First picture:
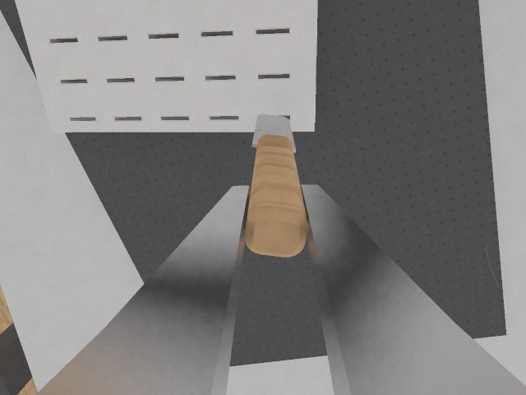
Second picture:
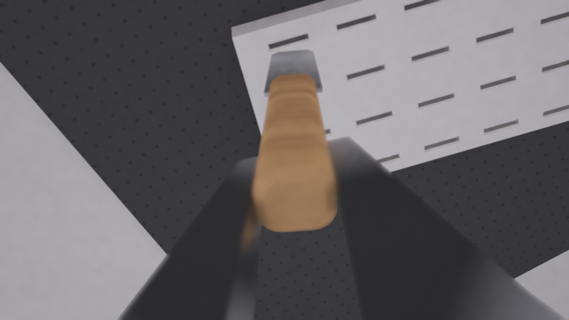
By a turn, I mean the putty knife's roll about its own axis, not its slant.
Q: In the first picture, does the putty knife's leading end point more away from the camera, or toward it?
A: Away
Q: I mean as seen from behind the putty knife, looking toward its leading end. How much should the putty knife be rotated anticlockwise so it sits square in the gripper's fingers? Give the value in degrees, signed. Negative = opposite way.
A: +9
